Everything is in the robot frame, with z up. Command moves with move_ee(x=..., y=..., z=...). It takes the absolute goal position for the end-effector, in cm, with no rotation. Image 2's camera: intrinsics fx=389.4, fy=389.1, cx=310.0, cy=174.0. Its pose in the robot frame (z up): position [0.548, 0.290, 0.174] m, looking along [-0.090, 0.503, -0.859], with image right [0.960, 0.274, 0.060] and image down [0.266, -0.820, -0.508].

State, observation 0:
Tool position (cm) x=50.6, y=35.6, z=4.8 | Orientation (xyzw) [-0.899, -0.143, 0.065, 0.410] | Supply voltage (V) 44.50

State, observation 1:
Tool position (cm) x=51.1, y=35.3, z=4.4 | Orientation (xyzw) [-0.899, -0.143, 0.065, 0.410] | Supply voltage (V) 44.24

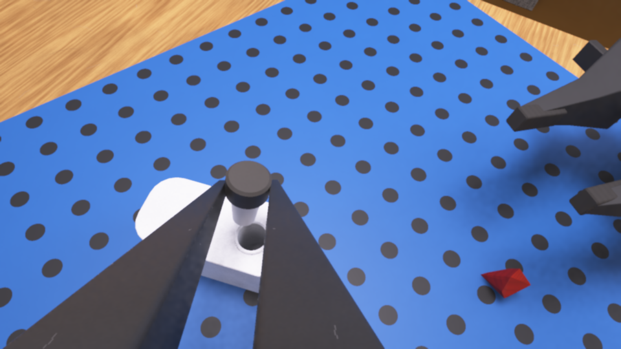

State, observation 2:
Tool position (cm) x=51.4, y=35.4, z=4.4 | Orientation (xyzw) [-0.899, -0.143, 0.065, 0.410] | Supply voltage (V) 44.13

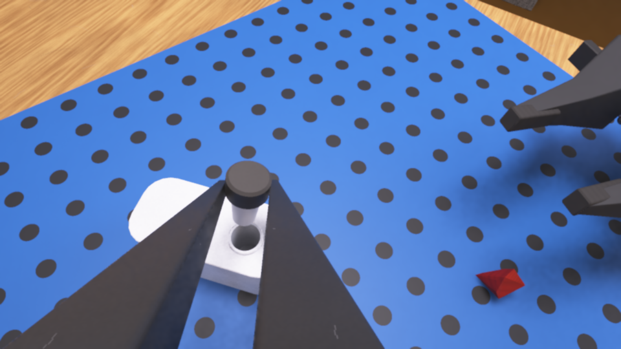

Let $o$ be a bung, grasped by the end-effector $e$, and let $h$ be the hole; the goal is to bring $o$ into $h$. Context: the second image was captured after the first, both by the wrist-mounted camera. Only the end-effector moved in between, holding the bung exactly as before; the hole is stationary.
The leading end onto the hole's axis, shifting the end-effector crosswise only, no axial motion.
move_ee(x=51.5, y=35.0, z=4.4)
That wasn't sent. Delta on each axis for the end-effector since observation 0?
x=0.8, y=-0.2, z=-0.4
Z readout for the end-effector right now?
4.4
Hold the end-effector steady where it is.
move_ee(x=51.4, y=35.4, z=4.4)
